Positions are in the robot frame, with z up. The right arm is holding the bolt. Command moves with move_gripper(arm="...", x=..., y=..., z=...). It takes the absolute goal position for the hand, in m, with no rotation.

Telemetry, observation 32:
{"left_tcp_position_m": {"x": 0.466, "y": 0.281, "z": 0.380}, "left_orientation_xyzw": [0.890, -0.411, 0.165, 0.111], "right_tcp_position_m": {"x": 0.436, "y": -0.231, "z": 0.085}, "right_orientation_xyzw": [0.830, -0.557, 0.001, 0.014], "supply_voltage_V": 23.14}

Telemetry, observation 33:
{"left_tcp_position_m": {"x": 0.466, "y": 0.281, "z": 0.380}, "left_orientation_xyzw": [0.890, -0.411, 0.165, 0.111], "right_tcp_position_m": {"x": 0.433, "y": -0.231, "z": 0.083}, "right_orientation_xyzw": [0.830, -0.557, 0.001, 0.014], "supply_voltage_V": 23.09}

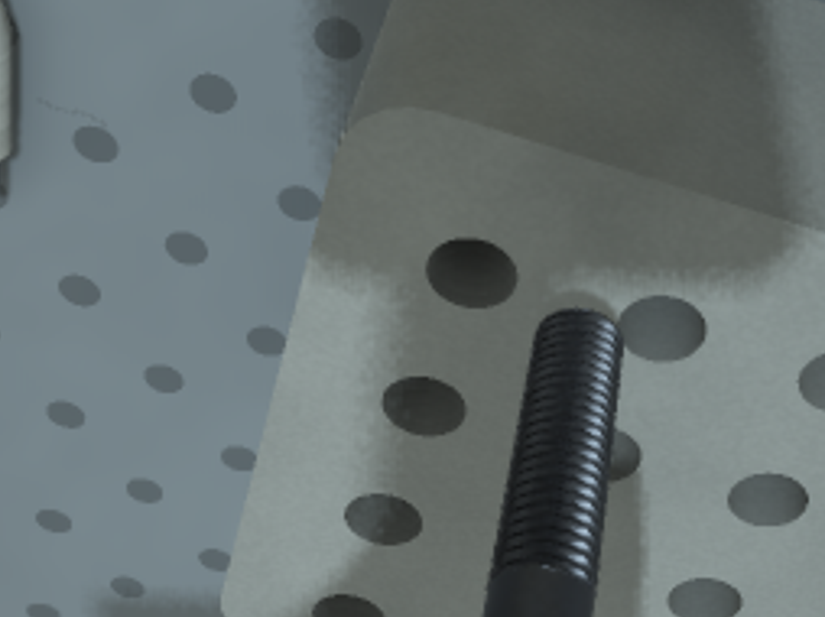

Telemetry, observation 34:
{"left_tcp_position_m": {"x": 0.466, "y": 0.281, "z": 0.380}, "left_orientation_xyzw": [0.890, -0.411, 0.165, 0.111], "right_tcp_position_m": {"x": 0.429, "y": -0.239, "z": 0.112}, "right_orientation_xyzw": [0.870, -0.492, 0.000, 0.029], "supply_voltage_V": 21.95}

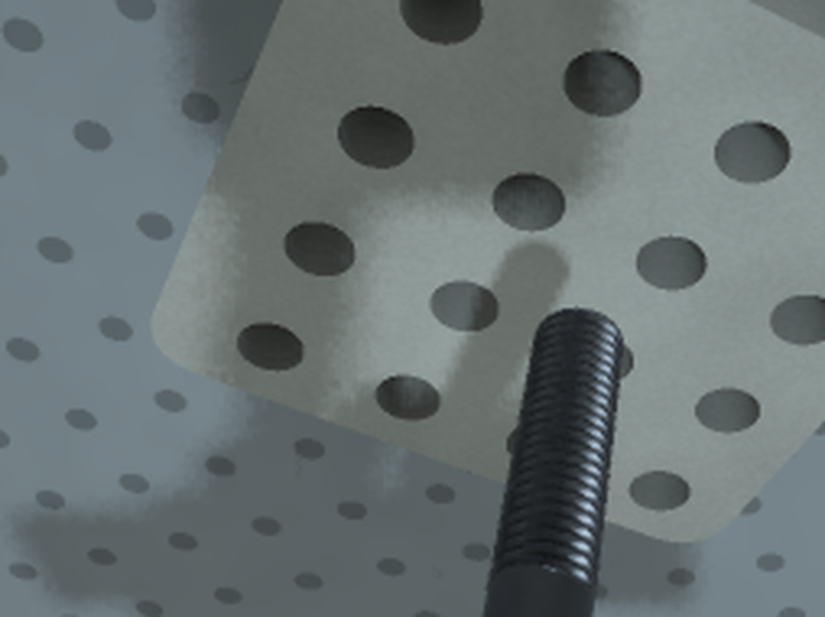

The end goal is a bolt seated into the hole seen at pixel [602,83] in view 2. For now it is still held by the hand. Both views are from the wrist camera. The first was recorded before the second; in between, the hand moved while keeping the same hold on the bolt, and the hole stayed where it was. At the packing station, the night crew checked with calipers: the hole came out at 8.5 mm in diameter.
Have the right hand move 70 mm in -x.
move_gripper(arm="right", x=0.359, y=-0.239, z=0.112)

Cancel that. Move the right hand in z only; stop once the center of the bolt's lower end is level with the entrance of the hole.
move_gripper(arm="right", x=0.429, y=-0.239, z=0.074)
